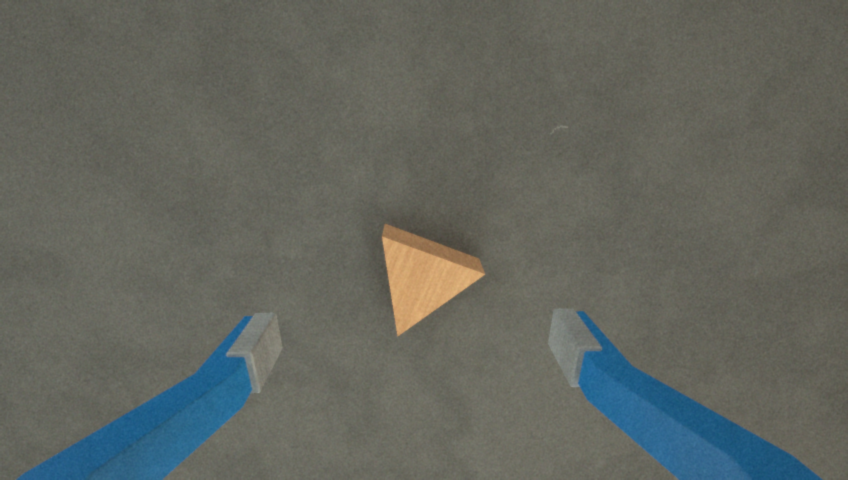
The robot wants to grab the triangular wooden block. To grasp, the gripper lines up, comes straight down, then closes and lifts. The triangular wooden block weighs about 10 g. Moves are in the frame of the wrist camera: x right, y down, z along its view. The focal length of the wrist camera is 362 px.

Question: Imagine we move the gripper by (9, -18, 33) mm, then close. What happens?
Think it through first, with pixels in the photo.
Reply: Open fingertips: (327, 275) and (544, 272)
Their height above the table: 8 mm
Way in: clear.
The fingers overlap it by 9 mm from their tips.
Width at the pads: 42 mm
Once gripped, the pads press on it head-on.
Weight: about 10 g
Center of mass: (421, 275), 7 mm horizontally from the middle of where it's gripped
The pads can hold that.
Answer: It's held firmly, and lifts cleanly.
